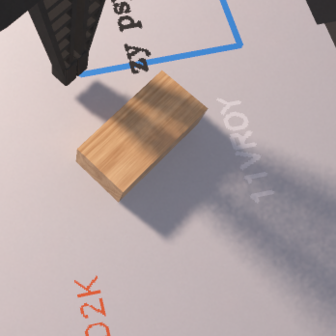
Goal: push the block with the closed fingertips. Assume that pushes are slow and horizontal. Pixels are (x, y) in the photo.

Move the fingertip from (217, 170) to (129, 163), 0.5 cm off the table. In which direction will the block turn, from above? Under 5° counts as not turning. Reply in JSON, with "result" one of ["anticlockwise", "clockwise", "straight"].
{"result": "clockwise"}
